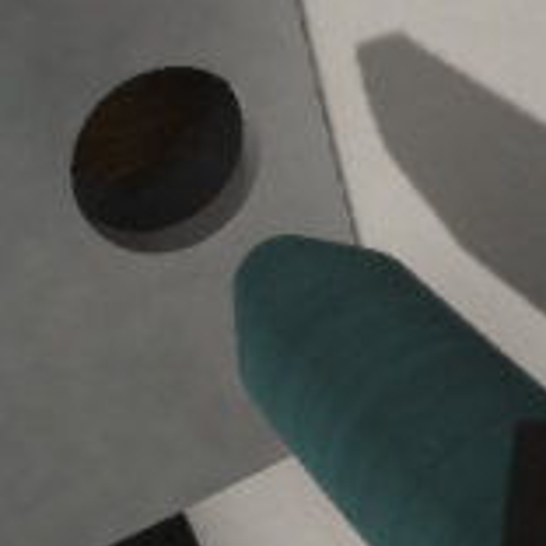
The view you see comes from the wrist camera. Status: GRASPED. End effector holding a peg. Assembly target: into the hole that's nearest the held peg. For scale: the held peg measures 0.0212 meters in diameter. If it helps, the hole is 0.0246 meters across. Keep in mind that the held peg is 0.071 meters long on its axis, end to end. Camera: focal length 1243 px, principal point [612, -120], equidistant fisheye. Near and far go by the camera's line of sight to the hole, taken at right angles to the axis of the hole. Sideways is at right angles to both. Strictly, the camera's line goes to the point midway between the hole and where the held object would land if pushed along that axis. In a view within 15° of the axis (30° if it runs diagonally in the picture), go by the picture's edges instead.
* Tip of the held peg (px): [280, 280]
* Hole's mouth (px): [168, 162]
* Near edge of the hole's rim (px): [110, 91]
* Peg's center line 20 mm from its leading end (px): [369, 377]
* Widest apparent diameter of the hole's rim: 201 px
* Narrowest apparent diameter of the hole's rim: 176 px
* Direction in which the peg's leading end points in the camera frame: [-0.62, -0.22, 0.75]
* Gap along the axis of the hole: 22.0 mm
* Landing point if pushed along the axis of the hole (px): [205, 195]
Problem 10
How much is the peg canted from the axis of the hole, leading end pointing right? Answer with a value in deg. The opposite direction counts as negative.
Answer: 0
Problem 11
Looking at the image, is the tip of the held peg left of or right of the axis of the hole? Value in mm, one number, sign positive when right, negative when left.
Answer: 1.0
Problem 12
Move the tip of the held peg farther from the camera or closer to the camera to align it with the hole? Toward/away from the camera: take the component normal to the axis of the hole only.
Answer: Closer
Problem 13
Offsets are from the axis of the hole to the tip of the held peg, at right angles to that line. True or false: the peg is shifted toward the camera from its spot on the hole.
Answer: False
